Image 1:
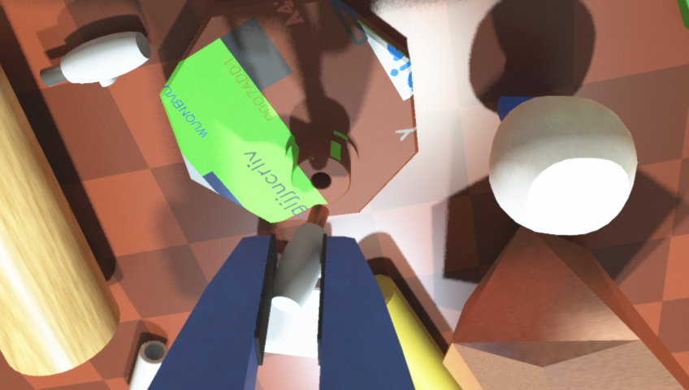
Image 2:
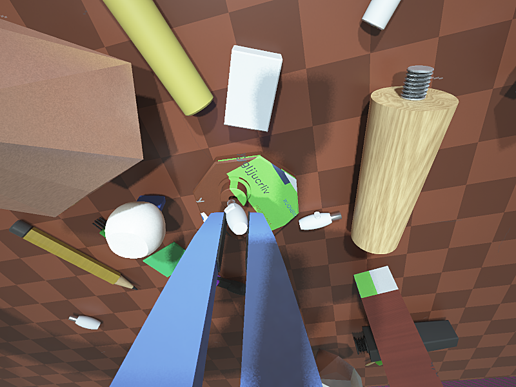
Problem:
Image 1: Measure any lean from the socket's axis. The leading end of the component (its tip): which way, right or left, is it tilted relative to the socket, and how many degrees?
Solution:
Right, 13°
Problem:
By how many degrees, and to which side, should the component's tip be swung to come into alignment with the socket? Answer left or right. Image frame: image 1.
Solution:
13 degrees, left
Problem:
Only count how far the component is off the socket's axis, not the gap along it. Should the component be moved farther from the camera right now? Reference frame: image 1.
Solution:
No
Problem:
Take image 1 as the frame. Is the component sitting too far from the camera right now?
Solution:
Yes
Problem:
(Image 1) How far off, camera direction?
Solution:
3 mm too far from the camera.
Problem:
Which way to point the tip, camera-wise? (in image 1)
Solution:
Away from the camera.
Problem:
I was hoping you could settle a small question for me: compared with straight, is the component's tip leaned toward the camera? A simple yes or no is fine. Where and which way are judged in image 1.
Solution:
Yes
